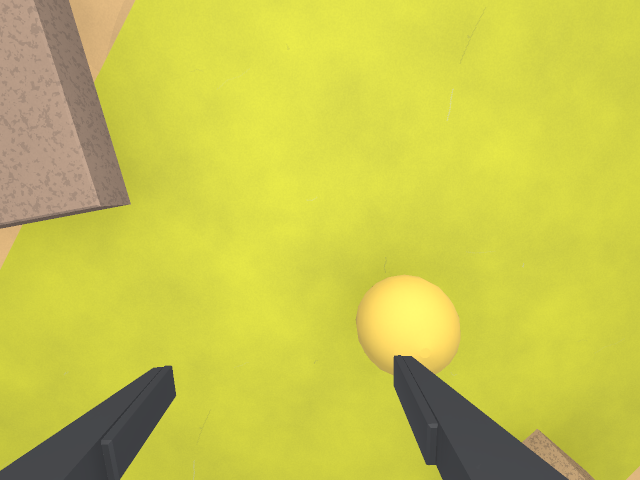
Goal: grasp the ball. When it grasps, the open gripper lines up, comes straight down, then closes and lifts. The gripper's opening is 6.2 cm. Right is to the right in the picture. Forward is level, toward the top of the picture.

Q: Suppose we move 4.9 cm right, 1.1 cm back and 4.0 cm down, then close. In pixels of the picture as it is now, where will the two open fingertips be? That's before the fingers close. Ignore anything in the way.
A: [335, 339] and [476, 333]

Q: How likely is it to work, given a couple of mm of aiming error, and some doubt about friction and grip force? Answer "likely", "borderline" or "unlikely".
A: likely

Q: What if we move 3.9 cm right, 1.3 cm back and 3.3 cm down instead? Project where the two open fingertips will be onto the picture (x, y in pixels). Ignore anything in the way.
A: [313, 352] and [461, 345]

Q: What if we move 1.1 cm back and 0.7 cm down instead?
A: [189, 397] and [385, 388]

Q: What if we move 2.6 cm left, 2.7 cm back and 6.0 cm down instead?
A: [186, 348] and [307, 343]

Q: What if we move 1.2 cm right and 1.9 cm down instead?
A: [236, 342] and [411, 335]

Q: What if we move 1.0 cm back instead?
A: [179, 411] and [392, 401]

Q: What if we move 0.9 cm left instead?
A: [141, 380] and [360, 370]
